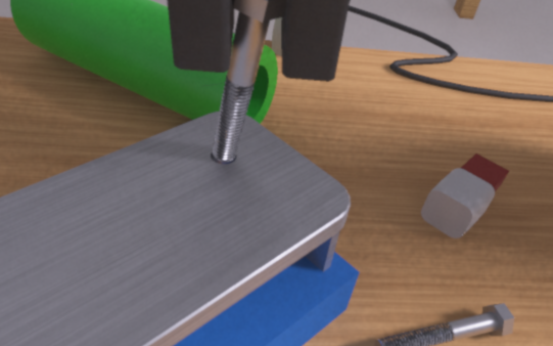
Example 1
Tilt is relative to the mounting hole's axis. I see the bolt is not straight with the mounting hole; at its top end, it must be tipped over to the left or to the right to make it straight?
It must be tipped to the left.

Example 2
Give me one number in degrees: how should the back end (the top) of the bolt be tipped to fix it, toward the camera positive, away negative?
-10°

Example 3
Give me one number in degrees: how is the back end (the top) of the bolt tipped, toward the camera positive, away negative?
+10°
